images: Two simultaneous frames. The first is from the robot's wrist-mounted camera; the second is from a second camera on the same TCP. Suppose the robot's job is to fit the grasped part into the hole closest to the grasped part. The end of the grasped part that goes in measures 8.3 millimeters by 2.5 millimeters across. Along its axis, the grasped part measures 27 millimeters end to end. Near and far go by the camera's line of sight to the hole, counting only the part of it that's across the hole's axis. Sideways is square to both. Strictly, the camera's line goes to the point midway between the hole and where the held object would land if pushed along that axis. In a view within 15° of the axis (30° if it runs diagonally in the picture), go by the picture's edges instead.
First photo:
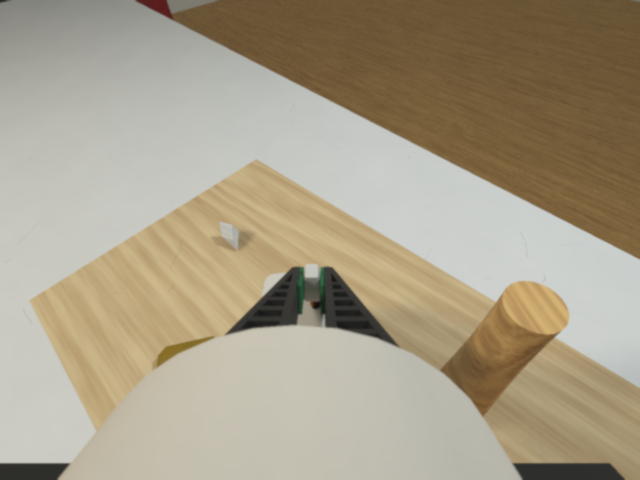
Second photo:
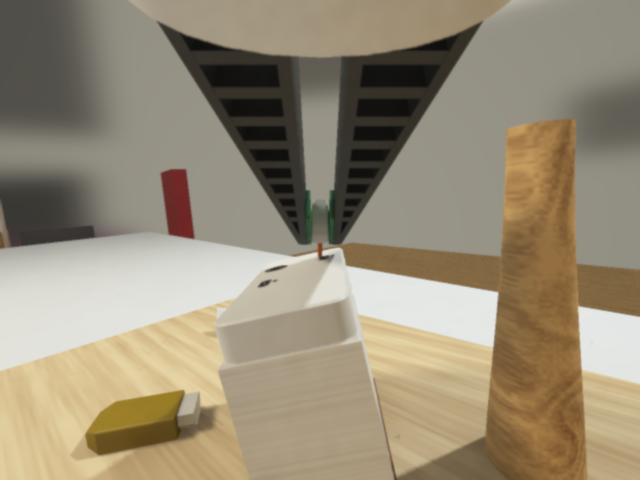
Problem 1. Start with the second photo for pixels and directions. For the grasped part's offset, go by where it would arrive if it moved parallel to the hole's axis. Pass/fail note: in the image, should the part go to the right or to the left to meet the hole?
To the right
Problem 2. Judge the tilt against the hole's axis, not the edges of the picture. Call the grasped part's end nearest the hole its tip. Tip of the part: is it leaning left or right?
Left.
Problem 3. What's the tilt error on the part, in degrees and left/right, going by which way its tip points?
13° left
